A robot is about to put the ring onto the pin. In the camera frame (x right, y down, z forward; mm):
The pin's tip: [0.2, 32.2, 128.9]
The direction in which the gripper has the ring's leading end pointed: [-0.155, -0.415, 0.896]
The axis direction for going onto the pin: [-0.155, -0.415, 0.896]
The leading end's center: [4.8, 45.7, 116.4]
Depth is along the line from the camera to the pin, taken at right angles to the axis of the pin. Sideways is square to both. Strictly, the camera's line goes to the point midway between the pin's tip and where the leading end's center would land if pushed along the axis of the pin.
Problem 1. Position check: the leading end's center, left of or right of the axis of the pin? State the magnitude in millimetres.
0.5 mm right
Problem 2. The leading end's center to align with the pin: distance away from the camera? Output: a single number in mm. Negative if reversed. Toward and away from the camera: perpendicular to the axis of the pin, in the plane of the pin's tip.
-7.2
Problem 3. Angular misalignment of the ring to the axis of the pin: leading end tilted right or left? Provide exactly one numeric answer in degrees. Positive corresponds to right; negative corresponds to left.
0
